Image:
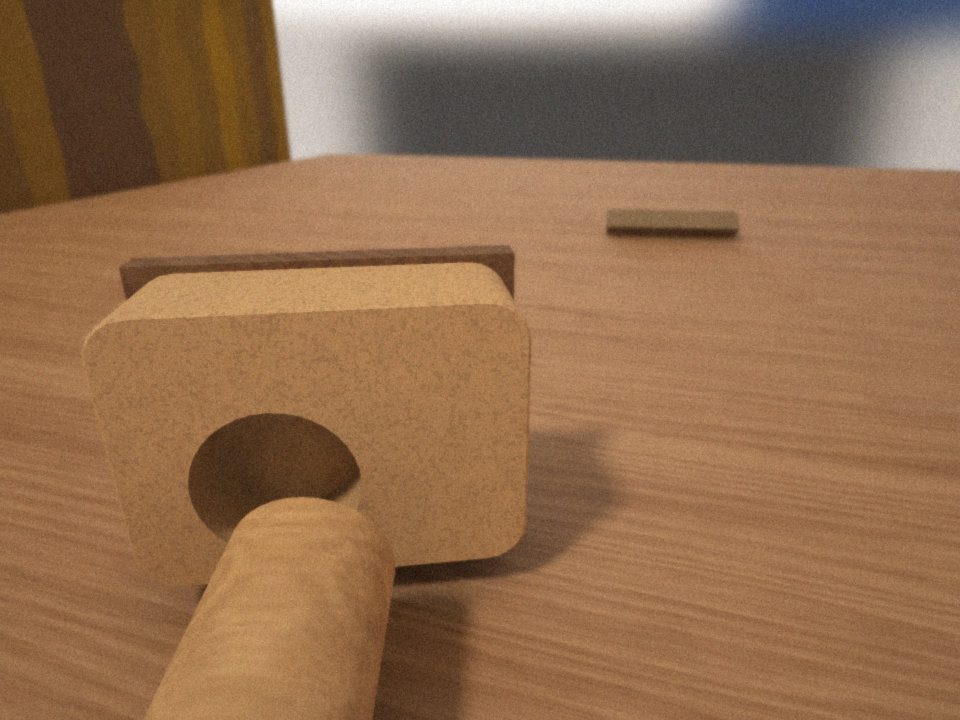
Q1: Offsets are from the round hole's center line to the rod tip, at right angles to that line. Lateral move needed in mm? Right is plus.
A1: -7.8 mm
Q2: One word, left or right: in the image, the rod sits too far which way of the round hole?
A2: right
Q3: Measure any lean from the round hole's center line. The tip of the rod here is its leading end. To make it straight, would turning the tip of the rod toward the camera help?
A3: No
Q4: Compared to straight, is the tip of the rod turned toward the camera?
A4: Yes
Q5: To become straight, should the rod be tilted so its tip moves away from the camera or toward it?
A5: It should be tilted so its tip moves away from the camera.
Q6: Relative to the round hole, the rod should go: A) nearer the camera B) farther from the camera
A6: A
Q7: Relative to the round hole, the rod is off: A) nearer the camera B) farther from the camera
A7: B
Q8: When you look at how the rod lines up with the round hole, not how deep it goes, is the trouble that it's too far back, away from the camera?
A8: Yes
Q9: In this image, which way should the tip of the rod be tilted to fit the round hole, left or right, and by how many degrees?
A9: Left, 6 degrees
